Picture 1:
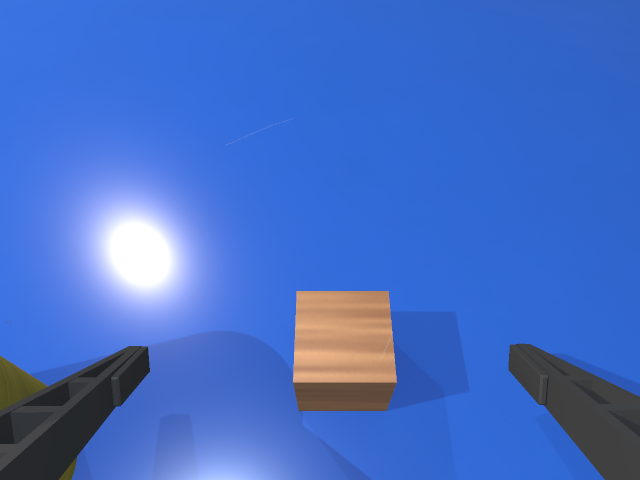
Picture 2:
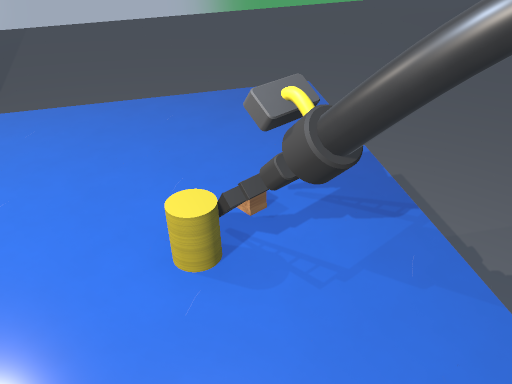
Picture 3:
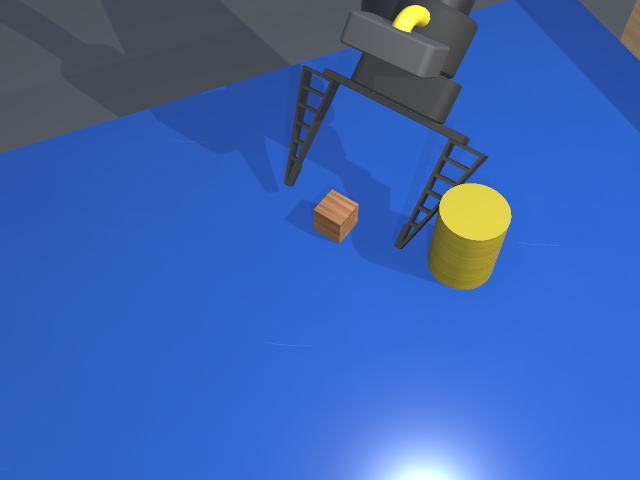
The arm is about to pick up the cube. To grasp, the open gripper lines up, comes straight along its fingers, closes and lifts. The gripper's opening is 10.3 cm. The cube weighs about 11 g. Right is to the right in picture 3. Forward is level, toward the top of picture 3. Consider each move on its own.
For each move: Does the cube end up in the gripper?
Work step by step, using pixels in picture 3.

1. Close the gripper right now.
Open fingertips: (291, 186) and (394, 245)
Their height above the table: 1.6 cm
Way in: clear.
The fingers overlap it by 1.5 cm from their tips.
Width at the pads: 2.6 cm
Once gripped, the pads press on it head-on.
Weight: about 11 g
Center of mass: (335, 216)
The pads can hold that.
Answer: Yes

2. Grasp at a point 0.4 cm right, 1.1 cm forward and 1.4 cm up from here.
Open fingertips: (296, 166) and (400, 224)
Their height above the table: 2.9 cm
Way in: clear.
Between the pads: nothing. They close 0.2 cm short of it.
Answer: No

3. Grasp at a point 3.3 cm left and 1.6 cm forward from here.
Open fingertips: (253, 172) and (353, 229)
Their height above the table: 1.6 cm
Way in: clear.
The fingers overlap it by 1.9 cm from their tips.
Width at the pads: 2.5 cm
Once gripped, the pads press on it head-on.
Weight: about 11 g
Center of mass: (335, 216)
The pads can hold that.
Answer: Yes

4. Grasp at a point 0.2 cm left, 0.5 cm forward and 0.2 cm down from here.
Open fingertips: (289, 183) and (392, 241)
Their height above the table: 1.4 cm
Way in: clear.
The fingers overlap it by 1.4 cm from their tips.
Width at the pads: 2.5 cm
Once gripped, the pads press on it head-on.
Weight: about 11 g
Center of mass: (335, 216)
The pads can hold that.
Answer: Yes

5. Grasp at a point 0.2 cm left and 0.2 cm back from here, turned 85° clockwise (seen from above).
Open fingertips: (307, 261) and (369, 175)
Their height above the table: 1.6 cm
Way in: clear.
The fingers overlap it by 1.5 cm from their tips.
Width at the pads: 2.7 cm
Once gripped, the pads press on it head-on.
Weight: about 11 g
Center of mass: (335, 216)
The pads can hold that.
Answer: Yes
